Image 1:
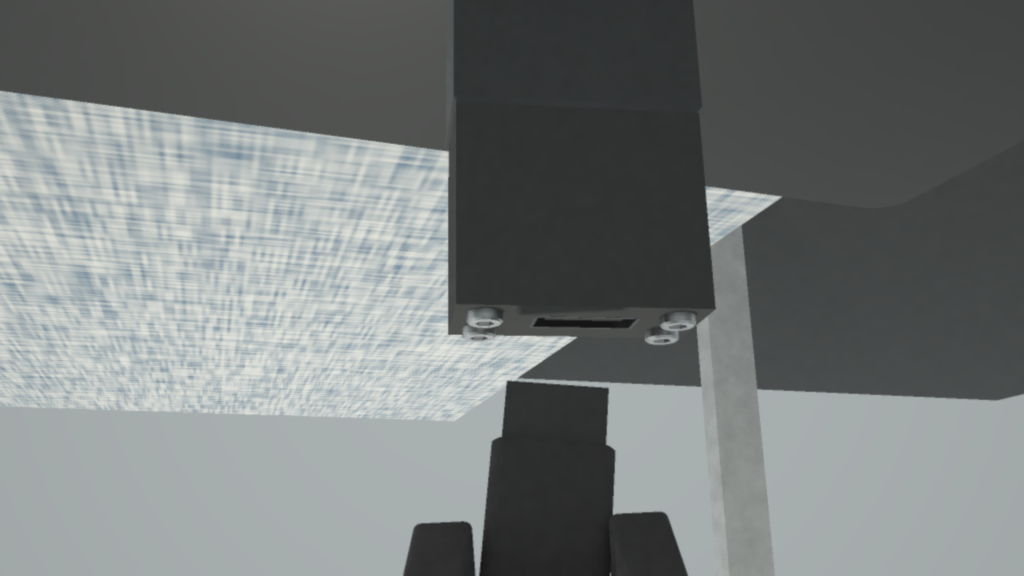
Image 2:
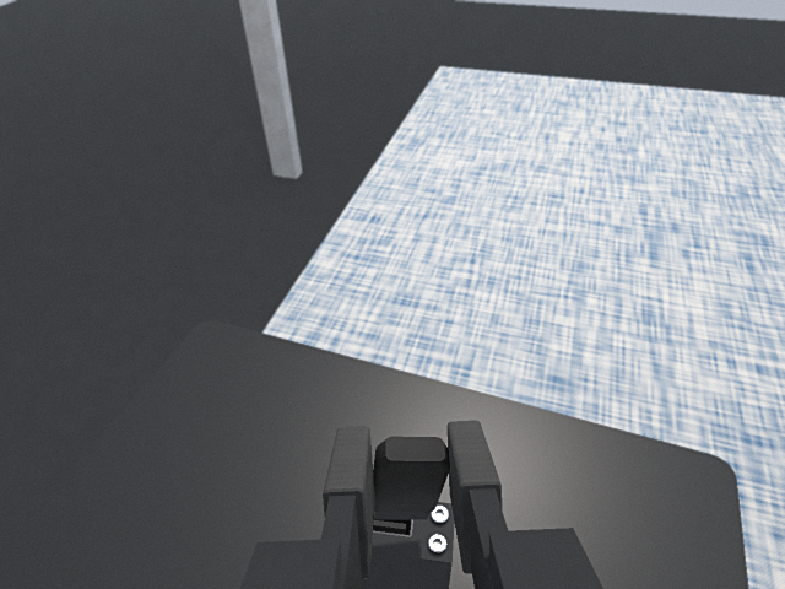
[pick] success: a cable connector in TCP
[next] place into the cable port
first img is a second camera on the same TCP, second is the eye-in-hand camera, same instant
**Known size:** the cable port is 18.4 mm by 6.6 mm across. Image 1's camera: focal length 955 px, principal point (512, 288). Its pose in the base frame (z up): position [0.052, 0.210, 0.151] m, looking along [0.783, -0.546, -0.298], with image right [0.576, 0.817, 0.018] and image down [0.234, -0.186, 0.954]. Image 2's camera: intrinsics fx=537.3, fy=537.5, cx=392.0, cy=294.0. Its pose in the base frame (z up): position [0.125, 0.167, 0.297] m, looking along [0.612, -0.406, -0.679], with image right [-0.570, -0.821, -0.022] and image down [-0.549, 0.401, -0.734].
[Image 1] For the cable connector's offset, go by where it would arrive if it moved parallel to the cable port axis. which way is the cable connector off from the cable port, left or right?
left
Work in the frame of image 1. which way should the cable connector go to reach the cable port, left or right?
right
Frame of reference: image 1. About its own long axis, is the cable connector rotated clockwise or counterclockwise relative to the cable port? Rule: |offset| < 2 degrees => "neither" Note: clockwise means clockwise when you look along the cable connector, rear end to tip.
counterclockwise
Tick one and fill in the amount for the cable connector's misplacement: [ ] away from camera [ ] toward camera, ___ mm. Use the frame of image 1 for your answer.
Toward camera, 1.6 mm
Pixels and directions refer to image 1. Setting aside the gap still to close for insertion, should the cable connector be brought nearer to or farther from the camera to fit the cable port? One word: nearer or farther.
farther
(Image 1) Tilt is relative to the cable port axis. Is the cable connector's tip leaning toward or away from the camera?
It's leaning away from the camera.
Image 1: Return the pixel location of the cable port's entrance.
(584, 322)
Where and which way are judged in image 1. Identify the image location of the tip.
(557, 388)
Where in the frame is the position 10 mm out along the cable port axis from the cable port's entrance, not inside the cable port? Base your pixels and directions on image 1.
(586, 375)
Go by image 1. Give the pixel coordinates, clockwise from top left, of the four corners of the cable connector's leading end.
(506, 379), (609, 387), (606, 397), (507, 390)
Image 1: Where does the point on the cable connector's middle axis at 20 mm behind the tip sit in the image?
(549, 500)
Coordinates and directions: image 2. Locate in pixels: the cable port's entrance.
(385, 523)
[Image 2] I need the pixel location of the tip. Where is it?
(400, 510)
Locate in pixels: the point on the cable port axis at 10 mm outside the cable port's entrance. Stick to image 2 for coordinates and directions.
(384, 510)
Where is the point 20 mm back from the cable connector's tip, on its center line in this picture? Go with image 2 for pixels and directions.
(405, 486)
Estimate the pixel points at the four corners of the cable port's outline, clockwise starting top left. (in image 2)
(362, 511), (412, 517), (410, 535), (359, 528)
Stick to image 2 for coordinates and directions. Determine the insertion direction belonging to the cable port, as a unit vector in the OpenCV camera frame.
[0.02, 0.73, 0.68]
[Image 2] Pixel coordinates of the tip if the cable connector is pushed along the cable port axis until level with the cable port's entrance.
(400, 526)
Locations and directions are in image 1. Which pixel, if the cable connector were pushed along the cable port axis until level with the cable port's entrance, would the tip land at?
(555, 321)
